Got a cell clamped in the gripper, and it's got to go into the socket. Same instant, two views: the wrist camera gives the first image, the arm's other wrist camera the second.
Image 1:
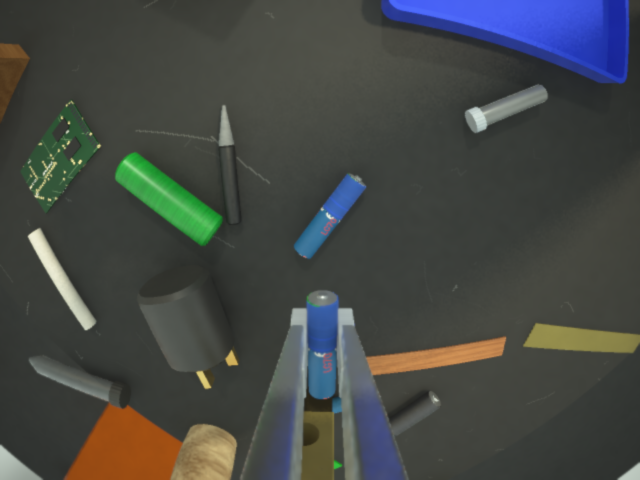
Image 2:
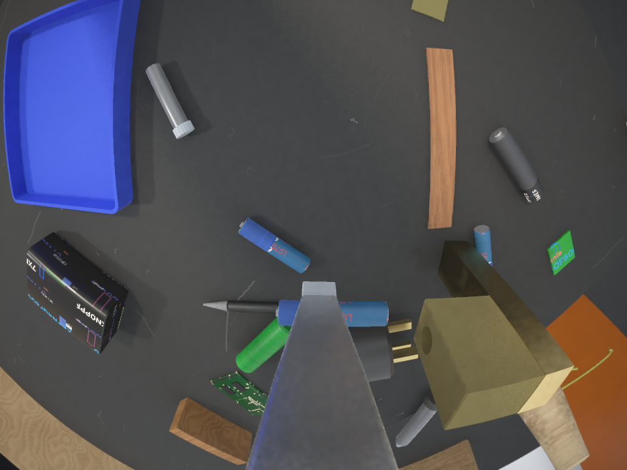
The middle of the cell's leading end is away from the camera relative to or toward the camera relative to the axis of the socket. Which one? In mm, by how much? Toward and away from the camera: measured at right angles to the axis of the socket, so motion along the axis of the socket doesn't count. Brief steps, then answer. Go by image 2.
Image 2: tip at [385, 313], socket at [426, 340]
Image 1: tip at [322, 390], socket at [304, 433]
Let g be the gap along the axis, d the offset away from image 2's camera, and s the offset downward in image 2
s ≈ -12.0 mm
In image 2 it looks 16.5 mm out along the axis: 0.93 g + 0.37 d + 0.02 s = 16.5
In image 1 it looks 7.9 mm across the axis (right is positive): -0.6 d - 0.8 s = 7.9
Solving: g = 16.9 mm, d = 2.8 mm
Final answer: away, 2.8 mm
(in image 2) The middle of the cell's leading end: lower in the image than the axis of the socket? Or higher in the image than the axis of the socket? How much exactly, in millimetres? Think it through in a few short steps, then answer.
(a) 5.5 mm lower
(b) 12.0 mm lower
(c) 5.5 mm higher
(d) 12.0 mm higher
Tip at [385, 313], socket at [426, 340]
Gap along the axis ≈ 16.9 mm
Pushed straight in, it lands at [423, 312]
Its miss has a component of 28.0 px up in the image
Scale that way ≈ 2.34 px/mm
Offset = 28.0 / 2.34 = 12.0 mm
Final answer: d
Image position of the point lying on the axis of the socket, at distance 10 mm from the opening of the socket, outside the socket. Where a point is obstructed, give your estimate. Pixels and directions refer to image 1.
[303, 419]
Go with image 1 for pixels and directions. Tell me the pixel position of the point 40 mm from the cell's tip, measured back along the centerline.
[322, 307]
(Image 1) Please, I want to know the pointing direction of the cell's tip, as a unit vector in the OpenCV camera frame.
[0.00, 0.93, 0.37]
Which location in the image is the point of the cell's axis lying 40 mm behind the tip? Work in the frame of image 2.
[289, 312]
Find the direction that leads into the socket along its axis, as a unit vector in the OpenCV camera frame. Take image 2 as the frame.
[1.00, 0.02, 0.00]
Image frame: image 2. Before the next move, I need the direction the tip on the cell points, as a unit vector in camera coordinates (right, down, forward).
[1.00, 0.02, 0.00]
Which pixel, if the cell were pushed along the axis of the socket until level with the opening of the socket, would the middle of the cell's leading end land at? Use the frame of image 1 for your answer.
[321, 415]
